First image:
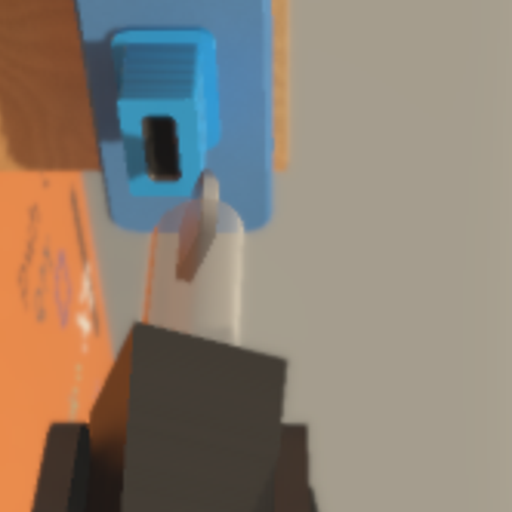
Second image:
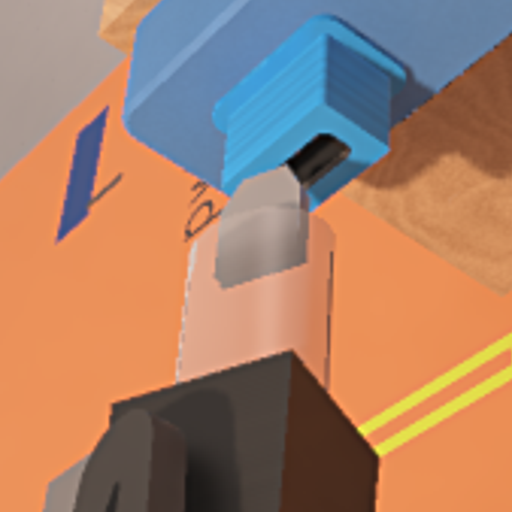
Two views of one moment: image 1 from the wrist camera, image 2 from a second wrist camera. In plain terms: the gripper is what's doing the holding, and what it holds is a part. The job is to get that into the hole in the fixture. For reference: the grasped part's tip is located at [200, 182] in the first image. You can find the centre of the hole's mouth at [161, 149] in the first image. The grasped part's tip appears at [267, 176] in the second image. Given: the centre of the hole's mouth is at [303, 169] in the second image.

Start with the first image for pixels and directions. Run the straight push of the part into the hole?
Not yet. Roll the part 22° anticlockwise, as seen from its tail end. Move the part 5.8 mm to the left. Then slide it straight in.
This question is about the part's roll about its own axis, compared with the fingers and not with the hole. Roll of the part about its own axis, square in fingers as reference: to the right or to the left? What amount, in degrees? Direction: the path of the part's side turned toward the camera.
right, 22°
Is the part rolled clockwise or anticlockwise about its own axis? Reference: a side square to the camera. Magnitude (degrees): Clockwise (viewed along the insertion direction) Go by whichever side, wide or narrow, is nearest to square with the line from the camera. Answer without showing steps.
clockwise, 16°
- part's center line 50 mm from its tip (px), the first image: [177, 492]
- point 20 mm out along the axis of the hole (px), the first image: [150, 254]
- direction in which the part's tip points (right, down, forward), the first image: [0.04, -0.78, 0.63]
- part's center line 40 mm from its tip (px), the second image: [244, 470]
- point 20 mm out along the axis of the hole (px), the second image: [296, 298]
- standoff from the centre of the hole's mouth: 5.7 mm
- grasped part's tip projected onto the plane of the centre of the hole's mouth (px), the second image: [269, 140]
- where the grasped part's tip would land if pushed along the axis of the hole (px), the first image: [203, 153]
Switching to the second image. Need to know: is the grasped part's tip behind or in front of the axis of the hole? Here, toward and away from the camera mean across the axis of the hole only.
in front
